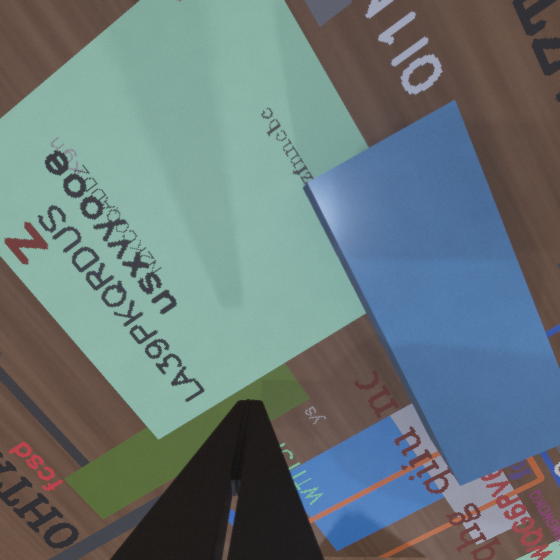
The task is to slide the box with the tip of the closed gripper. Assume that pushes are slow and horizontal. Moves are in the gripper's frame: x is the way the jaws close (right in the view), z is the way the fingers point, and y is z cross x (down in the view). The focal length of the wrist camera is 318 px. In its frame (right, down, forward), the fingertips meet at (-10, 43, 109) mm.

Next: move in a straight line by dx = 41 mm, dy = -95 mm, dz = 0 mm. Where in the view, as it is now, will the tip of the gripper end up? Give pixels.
(396, 102)

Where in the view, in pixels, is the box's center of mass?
(439, 307)

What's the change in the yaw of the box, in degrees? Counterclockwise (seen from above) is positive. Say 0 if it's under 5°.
-25
